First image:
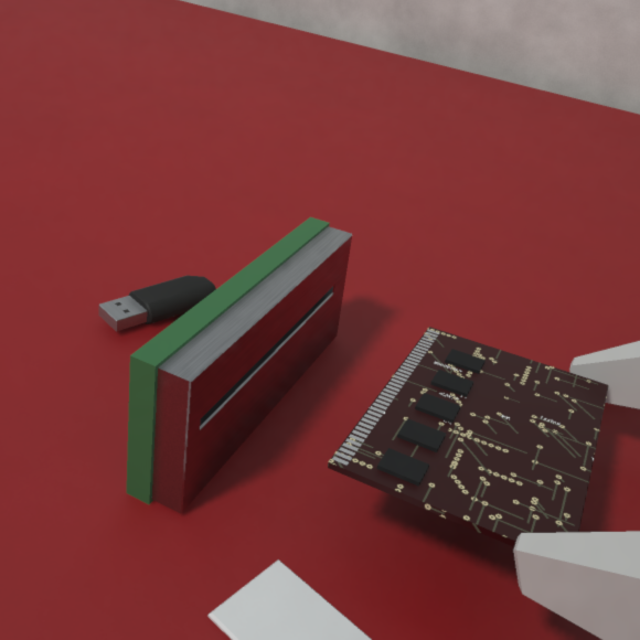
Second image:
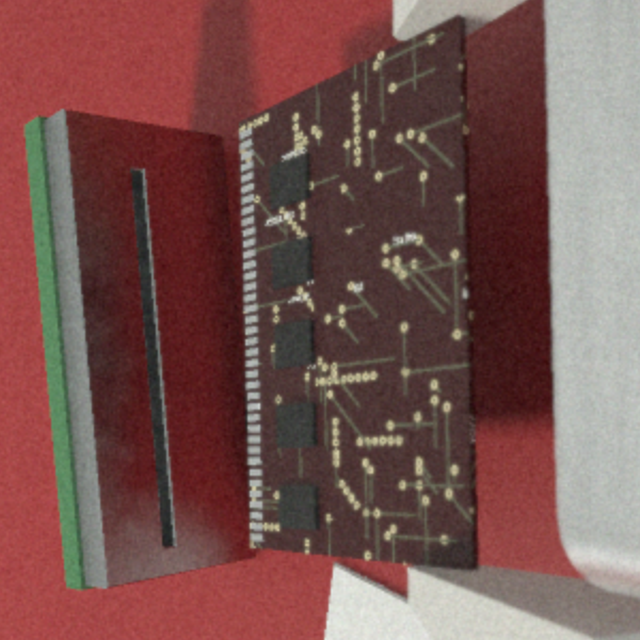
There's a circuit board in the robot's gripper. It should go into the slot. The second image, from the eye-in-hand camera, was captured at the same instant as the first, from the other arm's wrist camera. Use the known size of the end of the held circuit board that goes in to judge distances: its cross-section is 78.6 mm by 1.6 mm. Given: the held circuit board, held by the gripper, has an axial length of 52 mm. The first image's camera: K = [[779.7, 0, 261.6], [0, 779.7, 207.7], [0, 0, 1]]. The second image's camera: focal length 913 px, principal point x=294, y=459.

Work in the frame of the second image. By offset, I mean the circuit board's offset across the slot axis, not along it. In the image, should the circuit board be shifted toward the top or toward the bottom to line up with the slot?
Toward the bottom
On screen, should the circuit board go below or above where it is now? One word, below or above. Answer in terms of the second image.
below
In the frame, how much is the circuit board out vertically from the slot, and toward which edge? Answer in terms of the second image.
1.5 mm, toward the top edge
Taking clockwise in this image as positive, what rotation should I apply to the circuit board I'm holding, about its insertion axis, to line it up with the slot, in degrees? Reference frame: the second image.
-4°
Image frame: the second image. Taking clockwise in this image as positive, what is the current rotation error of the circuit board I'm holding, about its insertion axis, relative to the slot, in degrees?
+4°
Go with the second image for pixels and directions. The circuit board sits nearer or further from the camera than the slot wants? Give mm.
Further, 0.8 mm.
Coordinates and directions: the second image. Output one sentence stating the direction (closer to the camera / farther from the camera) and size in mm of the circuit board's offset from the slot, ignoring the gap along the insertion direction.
The circuit board is 0.8 mm farther from the camera.
